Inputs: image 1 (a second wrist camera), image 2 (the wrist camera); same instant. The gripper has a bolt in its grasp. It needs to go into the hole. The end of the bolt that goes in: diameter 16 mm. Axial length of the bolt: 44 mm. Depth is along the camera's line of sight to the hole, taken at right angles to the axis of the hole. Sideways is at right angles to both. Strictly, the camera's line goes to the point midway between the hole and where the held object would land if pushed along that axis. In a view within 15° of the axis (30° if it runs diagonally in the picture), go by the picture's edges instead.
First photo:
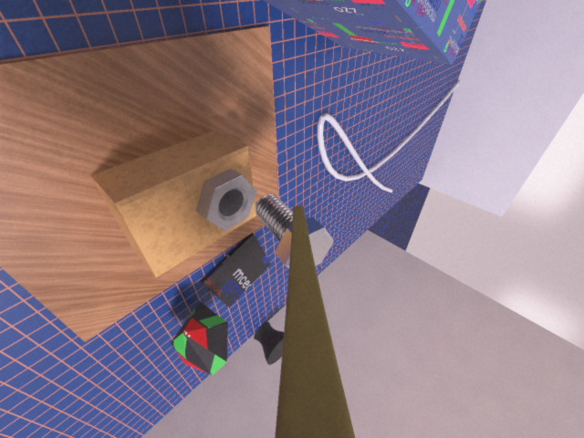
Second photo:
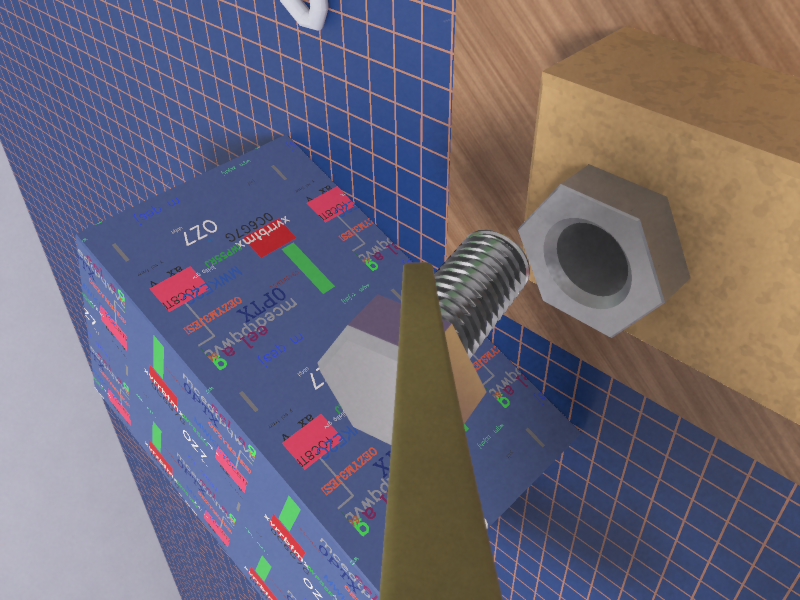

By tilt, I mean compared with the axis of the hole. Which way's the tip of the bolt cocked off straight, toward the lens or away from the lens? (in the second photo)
Away
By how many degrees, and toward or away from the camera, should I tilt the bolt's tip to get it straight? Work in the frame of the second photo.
7 degrees, toward the camera.
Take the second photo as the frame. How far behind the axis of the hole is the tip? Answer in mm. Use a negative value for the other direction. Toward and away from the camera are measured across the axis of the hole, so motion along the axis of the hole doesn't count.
6.4
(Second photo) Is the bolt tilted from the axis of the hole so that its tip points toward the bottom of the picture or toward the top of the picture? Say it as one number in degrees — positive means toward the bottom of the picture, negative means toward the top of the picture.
-10
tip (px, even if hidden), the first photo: (266, 205)
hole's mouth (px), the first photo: (233, 204)
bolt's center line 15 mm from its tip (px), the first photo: (280, 219)
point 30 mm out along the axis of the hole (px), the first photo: (269, 229)
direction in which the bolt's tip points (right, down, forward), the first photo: [-0.55, -0.55, 0.63]
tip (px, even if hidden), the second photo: (496, 261)
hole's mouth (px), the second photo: (585, 264)
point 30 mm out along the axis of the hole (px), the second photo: (495, 338)
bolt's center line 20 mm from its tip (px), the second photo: (449, 317)
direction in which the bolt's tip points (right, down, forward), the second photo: [0.52, -0.56, 0.65]
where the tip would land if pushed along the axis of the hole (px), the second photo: (533, 233)
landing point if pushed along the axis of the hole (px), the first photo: (252, 196)
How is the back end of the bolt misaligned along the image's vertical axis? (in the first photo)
Tilted down
